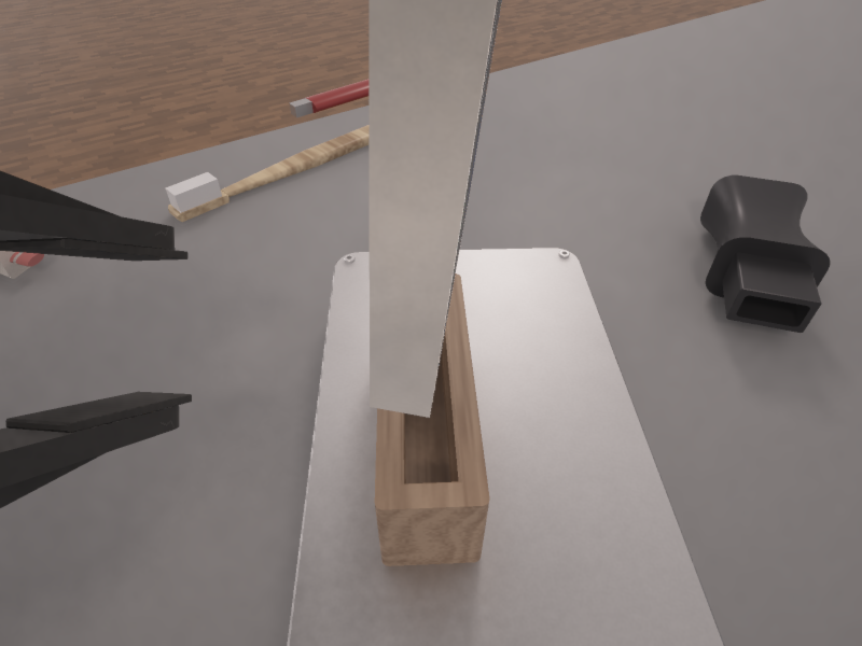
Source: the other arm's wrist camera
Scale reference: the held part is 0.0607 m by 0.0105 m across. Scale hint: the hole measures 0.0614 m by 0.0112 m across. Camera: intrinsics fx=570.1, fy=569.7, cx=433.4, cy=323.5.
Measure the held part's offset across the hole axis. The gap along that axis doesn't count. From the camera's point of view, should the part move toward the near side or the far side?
Toward the far side.
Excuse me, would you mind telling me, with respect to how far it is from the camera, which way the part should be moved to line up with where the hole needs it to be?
Farther from the camera
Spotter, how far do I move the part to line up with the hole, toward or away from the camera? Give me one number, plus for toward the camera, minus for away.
-3 mm
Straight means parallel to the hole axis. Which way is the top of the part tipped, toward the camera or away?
toward
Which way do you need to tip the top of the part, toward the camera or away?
away
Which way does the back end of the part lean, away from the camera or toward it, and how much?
Toward the camera, 7 degrees.
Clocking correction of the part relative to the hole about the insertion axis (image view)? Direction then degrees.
CCW 11 deg
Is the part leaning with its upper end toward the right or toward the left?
Its upper end is leaning toward the right.
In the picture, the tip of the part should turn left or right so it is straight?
right
